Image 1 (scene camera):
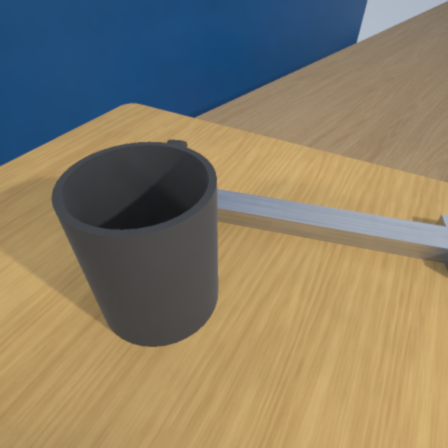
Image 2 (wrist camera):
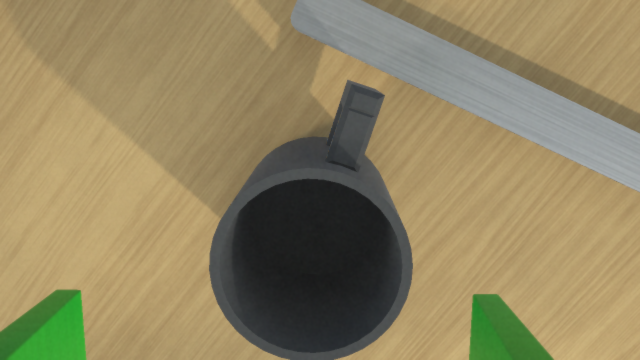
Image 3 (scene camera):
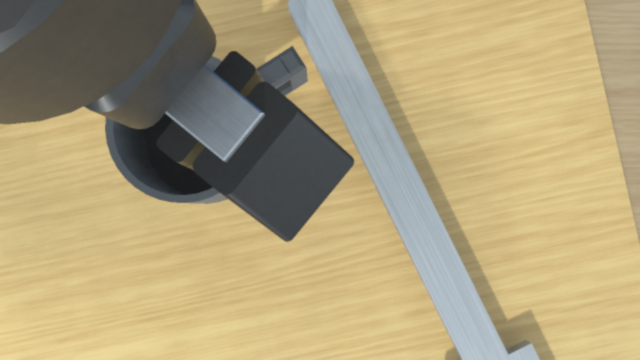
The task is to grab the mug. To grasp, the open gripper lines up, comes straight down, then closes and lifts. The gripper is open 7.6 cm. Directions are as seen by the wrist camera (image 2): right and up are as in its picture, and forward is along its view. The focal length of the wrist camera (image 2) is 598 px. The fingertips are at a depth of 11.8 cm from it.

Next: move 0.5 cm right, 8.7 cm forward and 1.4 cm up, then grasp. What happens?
It's held firmly, and lifts cleanly.

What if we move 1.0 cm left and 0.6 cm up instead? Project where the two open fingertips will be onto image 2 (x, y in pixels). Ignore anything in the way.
(37, 317) and (420, 321)
